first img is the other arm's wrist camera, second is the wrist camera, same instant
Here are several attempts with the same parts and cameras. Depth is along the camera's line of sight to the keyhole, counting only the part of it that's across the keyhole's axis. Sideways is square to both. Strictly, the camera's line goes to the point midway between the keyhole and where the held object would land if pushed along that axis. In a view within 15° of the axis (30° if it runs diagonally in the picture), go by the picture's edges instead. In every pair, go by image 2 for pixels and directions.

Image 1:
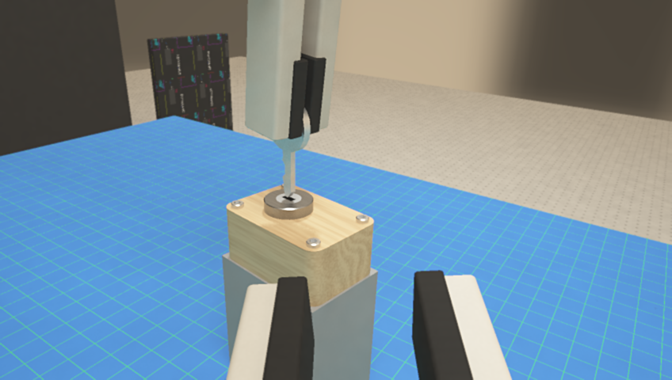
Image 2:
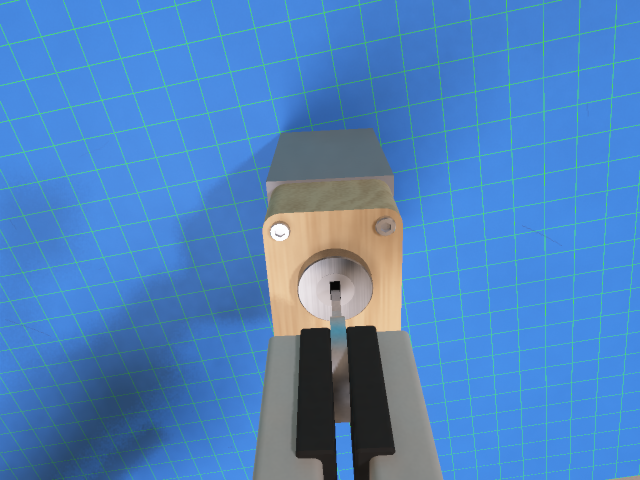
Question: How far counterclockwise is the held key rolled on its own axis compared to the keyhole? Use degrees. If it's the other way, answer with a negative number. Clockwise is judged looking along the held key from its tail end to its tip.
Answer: 0

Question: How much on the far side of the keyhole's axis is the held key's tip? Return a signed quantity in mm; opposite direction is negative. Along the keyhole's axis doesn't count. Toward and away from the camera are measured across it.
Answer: 0.0

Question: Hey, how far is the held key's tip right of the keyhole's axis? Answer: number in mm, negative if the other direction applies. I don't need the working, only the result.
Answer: 0.0

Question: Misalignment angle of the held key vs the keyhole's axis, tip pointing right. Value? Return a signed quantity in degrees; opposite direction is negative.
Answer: 0

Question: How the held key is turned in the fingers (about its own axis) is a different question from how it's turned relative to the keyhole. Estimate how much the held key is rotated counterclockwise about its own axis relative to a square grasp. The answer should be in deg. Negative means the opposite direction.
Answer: 0
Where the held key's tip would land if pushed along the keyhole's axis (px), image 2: (335, 290)

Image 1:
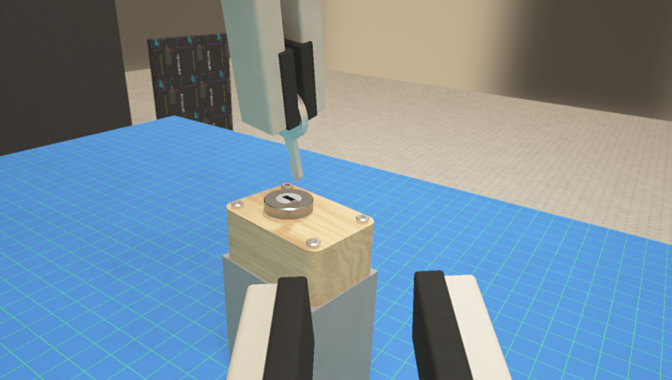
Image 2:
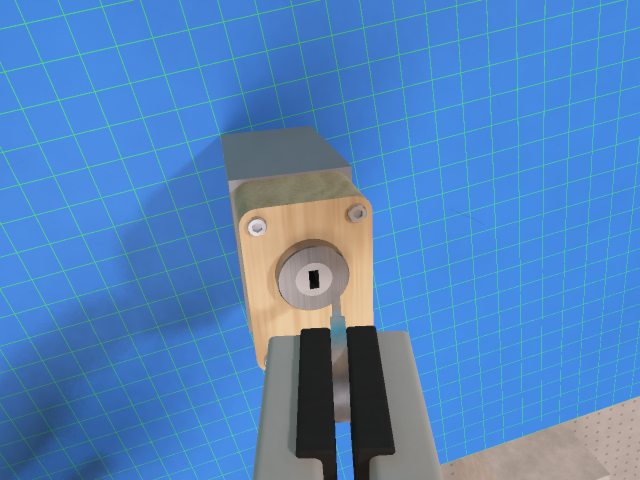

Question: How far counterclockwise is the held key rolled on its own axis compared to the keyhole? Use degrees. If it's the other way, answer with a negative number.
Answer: 0

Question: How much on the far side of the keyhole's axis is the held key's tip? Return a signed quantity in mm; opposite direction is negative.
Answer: 2.5

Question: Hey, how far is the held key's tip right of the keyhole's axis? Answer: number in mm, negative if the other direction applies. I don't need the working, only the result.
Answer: 4.4

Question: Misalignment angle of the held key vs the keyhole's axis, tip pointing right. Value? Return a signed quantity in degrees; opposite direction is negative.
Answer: 12

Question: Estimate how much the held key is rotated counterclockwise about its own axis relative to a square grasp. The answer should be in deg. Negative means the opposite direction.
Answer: 0
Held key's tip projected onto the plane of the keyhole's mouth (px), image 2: (329, 279)

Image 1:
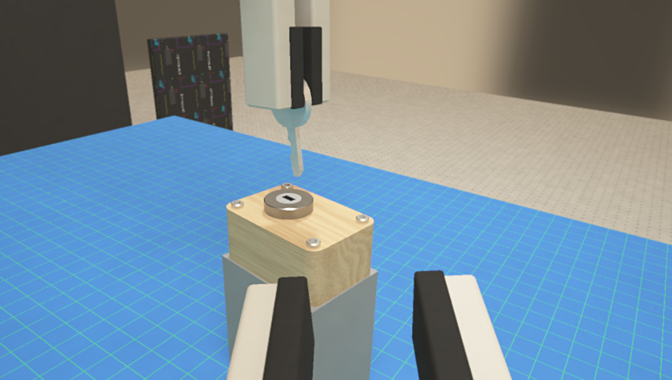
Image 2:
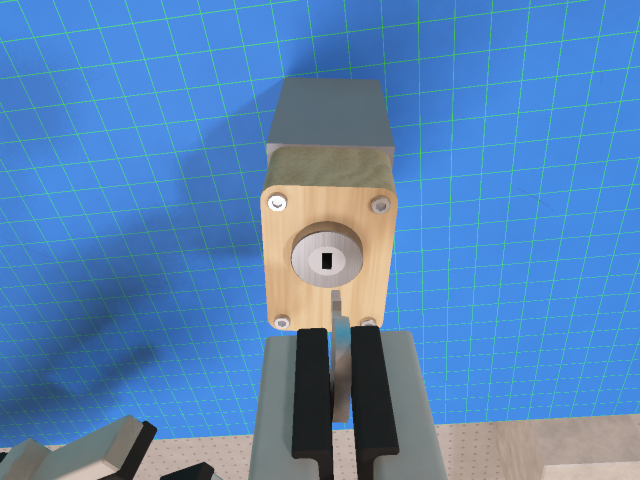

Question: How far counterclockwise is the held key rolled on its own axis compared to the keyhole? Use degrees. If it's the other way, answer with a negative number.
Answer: -1

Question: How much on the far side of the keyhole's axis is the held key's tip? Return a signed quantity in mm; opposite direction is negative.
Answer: 3.2

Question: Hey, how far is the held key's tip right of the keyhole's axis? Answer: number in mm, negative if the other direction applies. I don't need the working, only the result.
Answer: 2.8

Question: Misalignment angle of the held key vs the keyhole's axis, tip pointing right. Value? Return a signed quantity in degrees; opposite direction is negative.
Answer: -2

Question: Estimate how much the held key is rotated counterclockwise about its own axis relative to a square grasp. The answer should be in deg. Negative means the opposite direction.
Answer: -5
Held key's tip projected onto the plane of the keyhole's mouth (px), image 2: (335, 268)

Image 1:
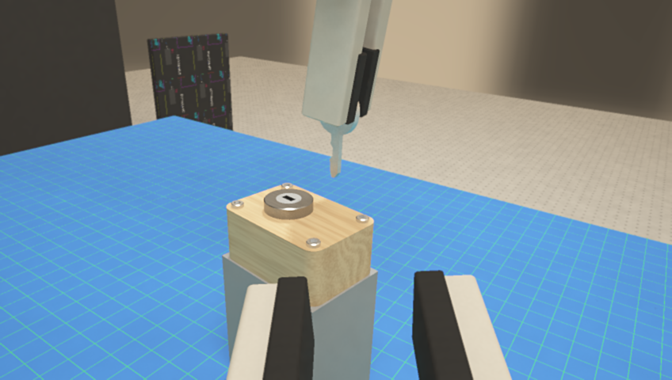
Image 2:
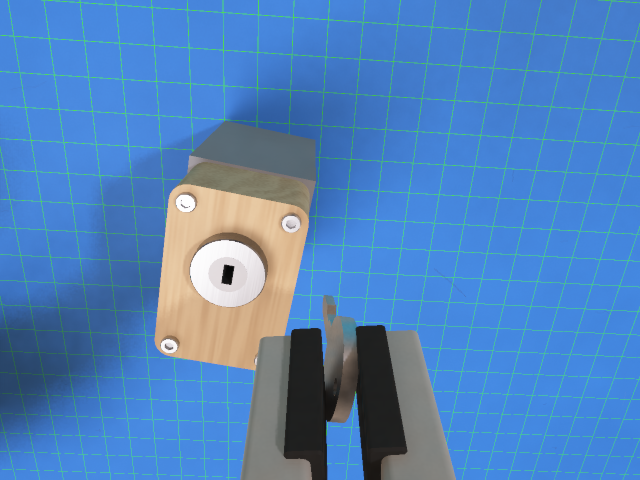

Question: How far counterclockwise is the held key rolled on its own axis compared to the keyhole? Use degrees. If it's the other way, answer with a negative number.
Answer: 2

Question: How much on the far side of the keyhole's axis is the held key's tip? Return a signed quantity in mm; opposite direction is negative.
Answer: 2.0

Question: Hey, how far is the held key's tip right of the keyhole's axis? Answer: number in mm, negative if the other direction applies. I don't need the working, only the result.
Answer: 31.6

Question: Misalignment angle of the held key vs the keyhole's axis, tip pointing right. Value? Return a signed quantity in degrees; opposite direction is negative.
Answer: -3

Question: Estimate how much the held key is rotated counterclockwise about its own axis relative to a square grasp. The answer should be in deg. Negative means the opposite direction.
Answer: -13
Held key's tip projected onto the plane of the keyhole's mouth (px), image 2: (327, 293)

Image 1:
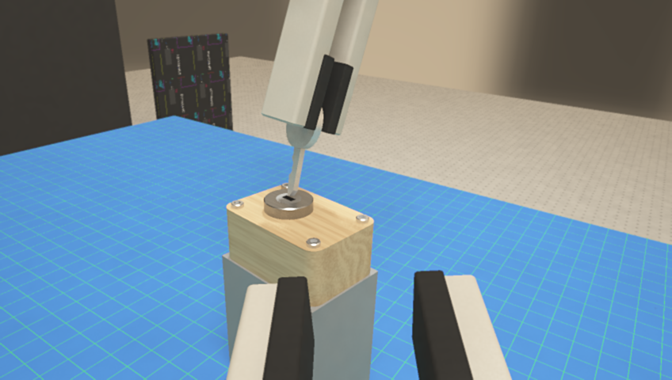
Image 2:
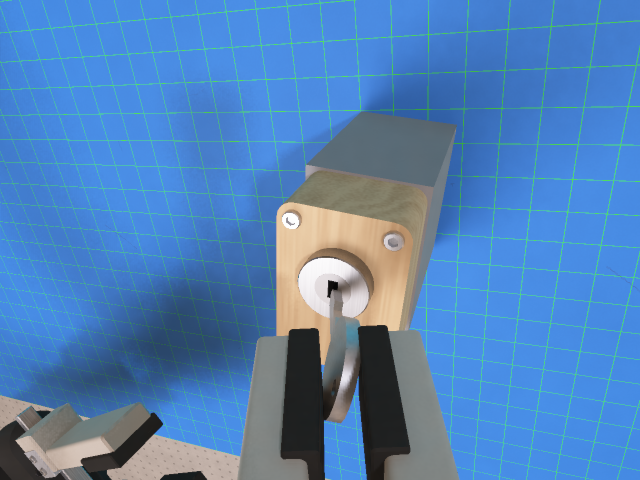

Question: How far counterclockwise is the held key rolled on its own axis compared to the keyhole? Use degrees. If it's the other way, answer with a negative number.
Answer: -11

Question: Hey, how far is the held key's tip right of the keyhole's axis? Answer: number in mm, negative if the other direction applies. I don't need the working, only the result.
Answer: 1.2

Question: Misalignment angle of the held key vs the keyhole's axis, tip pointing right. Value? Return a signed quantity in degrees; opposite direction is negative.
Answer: -16

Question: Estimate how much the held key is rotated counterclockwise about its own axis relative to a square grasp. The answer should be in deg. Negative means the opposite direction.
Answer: -17
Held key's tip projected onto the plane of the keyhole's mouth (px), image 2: (336, 290)

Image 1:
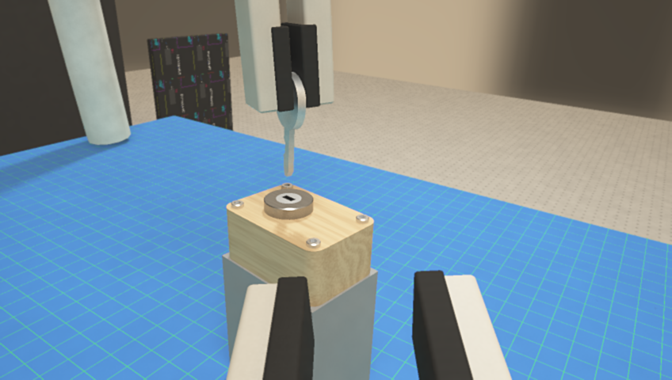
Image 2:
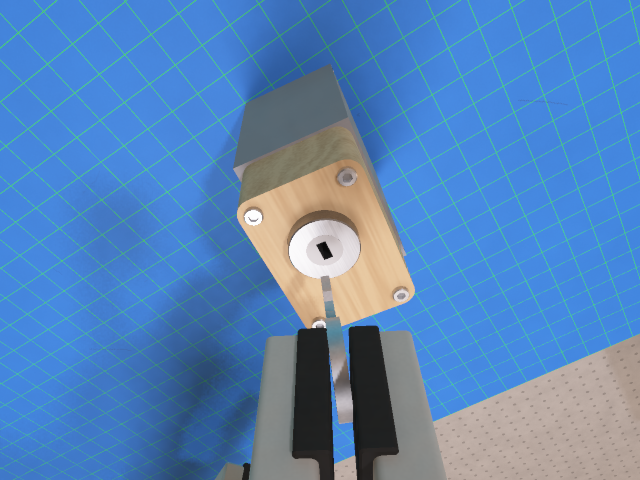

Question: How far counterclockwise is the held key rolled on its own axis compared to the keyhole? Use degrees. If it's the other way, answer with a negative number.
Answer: -18

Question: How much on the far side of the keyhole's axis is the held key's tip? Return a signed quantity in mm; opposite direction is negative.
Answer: 1.5

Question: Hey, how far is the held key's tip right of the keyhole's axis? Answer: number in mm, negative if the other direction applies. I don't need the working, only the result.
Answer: -1.0

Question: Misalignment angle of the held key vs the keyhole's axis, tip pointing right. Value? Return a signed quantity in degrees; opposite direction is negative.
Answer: -1

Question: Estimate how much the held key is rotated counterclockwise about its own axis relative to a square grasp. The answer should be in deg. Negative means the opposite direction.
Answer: 3
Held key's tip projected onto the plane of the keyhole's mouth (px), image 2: (322, 254)
